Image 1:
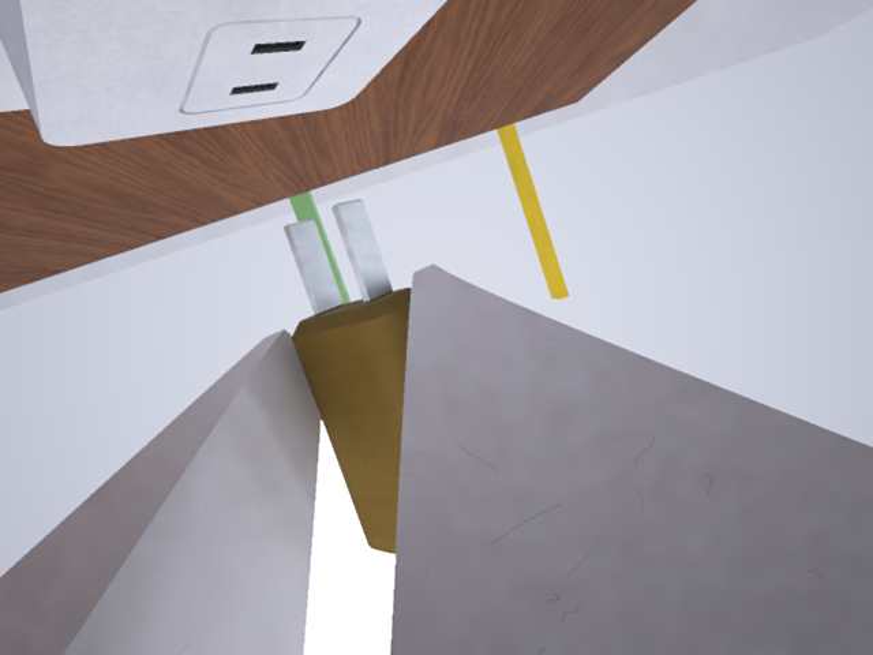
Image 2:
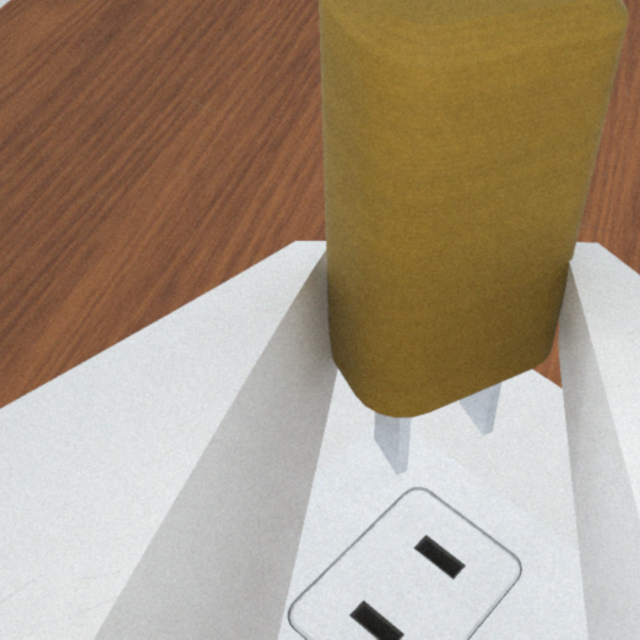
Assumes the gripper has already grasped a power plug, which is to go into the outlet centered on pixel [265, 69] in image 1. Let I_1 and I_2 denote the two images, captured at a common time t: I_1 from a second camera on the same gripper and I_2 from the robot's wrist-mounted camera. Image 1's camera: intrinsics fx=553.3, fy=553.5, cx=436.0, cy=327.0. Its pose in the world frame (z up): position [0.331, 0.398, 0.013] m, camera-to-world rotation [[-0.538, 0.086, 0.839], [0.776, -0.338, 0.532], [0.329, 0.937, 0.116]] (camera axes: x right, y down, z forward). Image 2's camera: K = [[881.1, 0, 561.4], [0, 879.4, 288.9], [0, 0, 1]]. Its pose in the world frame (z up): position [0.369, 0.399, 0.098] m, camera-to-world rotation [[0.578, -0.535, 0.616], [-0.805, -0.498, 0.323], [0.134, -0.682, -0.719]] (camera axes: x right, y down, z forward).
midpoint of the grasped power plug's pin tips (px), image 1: (321,212)
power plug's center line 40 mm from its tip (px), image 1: (394,423)
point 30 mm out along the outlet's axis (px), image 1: (337,262)
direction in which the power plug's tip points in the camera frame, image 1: [-0.30, -0.94, -0.16]
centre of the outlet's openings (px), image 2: (409,589)
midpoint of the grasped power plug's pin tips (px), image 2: (434,437)
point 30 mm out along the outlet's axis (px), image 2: (411,475)
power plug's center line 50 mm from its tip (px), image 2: (467,117)
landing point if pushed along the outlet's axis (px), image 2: (430,514)
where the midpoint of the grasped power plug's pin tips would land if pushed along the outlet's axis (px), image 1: (279,96)
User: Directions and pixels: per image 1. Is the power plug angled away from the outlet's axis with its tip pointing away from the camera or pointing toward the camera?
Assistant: toward
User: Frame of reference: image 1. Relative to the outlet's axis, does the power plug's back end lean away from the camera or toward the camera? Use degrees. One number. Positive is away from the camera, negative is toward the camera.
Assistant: 2.6
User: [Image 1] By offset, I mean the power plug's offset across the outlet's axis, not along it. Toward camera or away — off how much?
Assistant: 11.9 mm away from the camera.
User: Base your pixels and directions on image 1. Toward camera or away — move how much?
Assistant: 11.9 mm toward the camera.
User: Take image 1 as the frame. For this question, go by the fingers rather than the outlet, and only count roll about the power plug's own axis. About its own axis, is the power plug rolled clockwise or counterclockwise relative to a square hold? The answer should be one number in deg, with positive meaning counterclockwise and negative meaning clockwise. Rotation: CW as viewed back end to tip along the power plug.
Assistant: 31.7
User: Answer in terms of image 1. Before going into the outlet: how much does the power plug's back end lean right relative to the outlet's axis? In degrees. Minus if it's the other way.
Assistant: -1.2
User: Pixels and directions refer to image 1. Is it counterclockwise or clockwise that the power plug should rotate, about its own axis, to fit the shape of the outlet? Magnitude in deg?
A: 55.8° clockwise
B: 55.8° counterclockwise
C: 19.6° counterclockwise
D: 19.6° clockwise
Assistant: C
